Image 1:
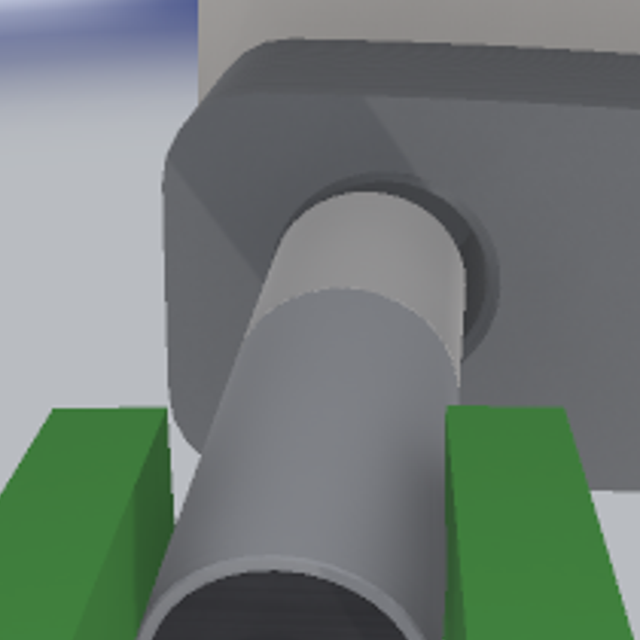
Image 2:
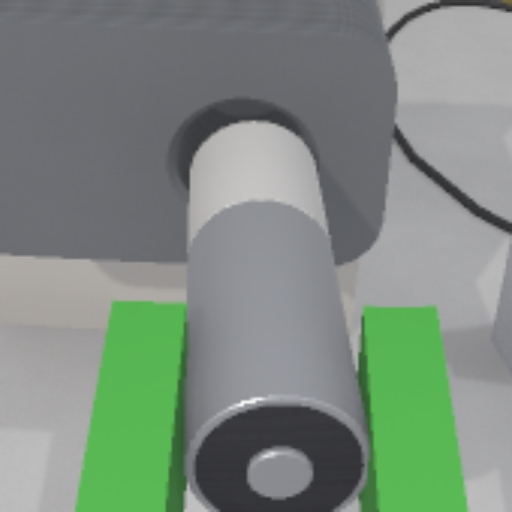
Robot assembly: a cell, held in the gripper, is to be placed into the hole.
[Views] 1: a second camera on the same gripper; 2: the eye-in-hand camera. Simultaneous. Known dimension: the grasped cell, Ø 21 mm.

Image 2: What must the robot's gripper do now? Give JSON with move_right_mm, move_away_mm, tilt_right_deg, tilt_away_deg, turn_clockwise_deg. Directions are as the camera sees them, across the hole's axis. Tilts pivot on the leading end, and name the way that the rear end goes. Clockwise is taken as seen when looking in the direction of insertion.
{"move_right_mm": -1.7, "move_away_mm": -1.0, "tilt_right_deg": -2, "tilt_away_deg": 4, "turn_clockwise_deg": 0}
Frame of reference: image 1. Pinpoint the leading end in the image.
(368, 281)
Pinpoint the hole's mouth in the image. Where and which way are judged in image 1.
(384, 283)
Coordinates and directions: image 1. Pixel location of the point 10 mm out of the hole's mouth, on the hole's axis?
(381, 313)
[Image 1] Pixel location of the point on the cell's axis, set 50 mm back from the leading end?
(316, 528)
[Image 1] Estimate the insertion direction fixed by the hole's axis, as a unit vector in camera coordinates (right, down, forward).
[0.03, -0.48, 0.87]
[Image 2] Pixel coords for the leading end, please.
(253, 177)
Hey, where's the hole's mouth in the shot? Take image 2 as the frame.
(243, 165)
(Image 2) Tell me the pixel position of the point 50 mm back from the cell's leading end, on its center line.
(269, 362)
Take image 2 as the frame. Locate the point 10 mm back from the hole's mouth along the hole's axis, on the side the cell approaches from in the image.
(242, 198)
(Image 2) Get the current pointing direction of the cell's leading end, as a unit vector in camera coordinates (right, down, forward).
[-0.10, -0.34, 0.93]
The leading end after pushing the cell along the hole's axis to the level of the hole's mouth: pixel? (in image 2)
(253, 170)
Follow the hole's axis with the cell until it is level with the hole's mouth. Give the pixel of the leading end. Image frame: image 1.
(369, 275)
